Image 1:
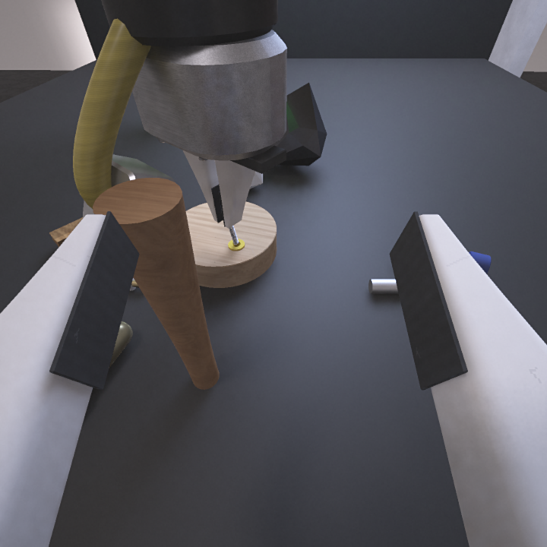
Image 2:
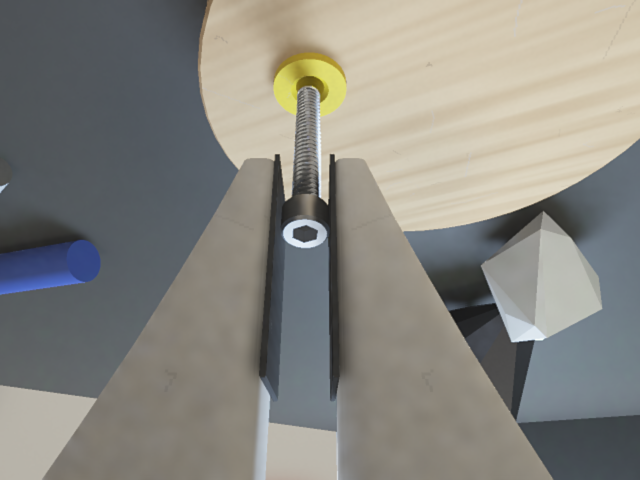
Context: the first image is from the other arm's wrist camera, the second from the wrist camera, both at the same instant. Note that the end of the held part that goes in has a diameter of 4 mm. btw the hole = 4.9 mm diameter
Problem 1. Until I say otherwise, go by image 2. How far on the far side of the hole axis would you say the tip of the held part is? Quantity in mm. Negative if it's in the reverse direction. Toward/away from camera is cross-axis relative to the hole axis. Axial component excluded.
-0.2
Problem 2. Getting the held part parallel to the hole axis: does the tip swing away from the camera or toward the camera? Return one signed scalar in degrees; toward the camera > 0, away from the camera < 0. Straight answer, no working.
+10
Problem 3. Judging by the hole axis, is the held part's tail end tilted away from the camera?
no
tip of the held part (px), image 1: [236, 242]
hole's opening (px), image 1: [236, 244]
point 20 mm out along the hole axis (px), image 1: [233, 222]
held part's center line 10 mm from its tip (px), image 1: [233, 233]
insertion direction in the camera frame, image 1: [0.01, 0.70, 0.71]
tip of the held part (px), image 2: [308, 95]
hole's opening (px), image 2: [310, 90]
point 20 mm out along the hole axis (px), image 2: [308, 183]
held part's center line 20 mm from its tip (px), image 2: [306, 175]
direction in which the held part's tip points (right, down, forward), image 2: [0.00, -0.78, 0.63]
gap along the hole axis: 1.4 mm
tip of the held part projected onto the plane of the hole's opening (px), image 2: [308, 89]
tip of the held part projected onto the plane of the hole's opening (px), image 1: [236, 244]
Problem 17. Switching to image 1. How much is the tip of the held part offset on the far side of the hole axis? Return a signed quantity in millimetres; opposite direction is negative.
-0.3
